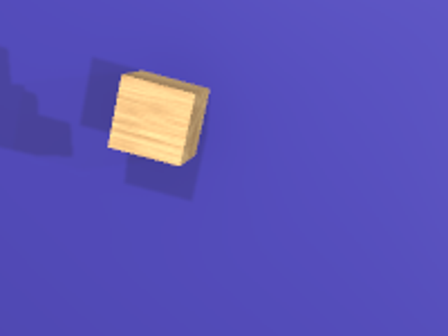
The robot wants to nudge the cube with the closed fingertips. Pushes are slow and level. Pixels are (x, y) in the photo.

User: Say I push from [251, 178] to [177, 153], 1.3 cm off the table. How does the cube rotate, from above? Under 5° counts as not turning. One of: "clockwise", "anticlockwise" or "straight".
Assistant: clockwise
